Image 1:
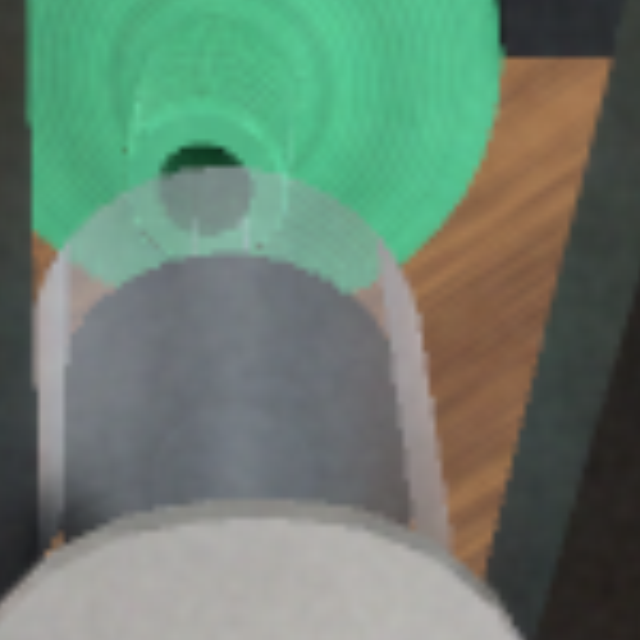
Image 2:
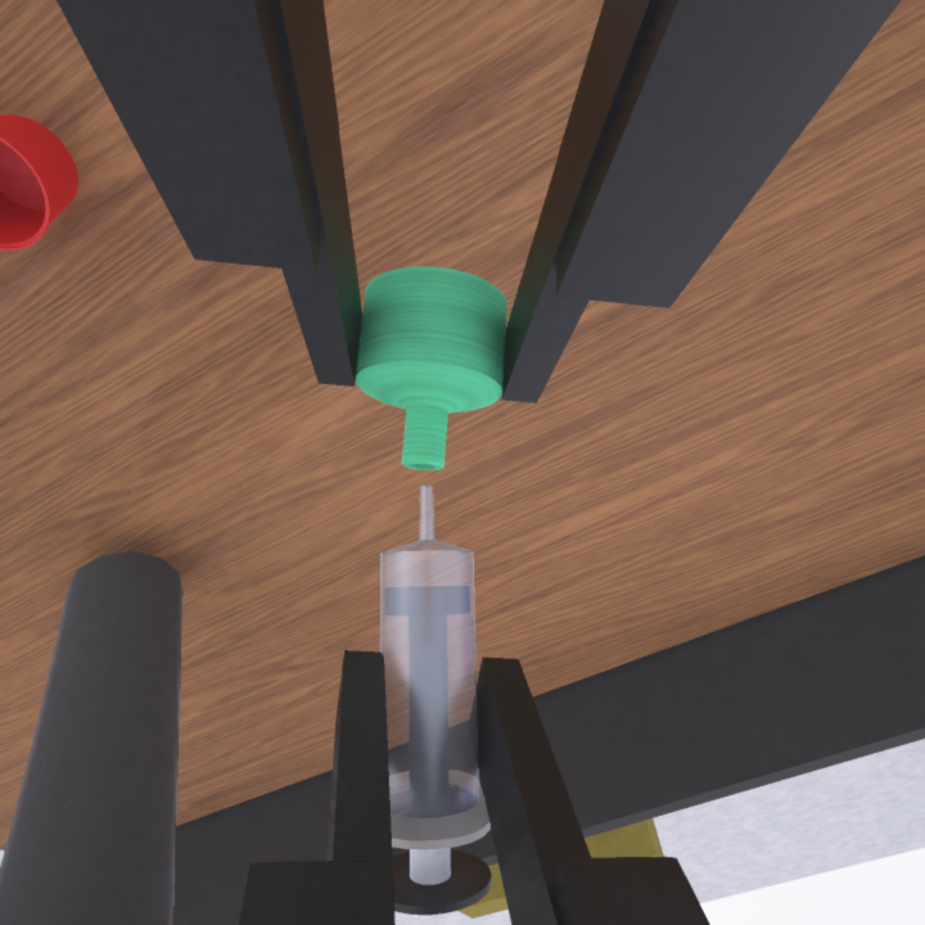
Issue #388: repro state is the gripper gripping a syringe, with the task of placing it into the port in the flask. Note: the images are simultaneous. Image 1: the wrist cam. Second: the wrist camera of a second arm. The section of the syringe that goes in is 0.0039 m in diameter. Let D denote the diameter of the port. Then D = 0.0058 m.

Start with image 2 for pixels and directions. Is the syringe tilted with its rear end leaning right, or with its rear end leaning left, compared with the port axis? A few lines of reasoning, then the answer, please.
Tip at (426, 486)
50 mm back along its center line: (428, 707)
If it were straight, that would be at (408, 707)
The difference has a component of 20.4 px right
At about 4.48 px/mm, that's 20.4 / 4.48 = 4.6 mm
Its rear end leans asin(4.6 / 50) = 5° that way, so its tip points left
Answer: right

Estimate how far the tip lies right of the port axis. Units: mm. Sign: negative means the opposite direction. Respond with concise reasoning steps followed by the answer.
Tip at (426, 486), port at (422, 466)
Gap along the axis ≈ 4.7 mm
Pushed straight in, it lands at (428, 467)
Its miss has a component of 5.4 px right
Scale that way ≈ 4.18 px/mm
Offset = 5.4 / 4.18 = 1.3 mm
Answer: 1.3

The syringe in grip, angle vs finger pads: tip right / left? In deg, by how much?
left, 5°
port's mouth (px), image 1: (204, 190)
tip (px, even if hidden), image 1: (220, 227)
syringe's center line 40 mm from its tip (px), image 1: (240, 587)
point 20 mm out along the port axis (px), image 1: (179, 345)
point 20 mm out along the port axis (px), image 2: (415, 550)
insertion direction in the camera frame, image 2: [0.07, -0.98, 0.20]
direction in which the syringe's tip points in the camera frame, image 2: [-0.02, -0.98, 0.18]
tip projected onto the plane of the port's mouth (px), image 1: (225, 193)
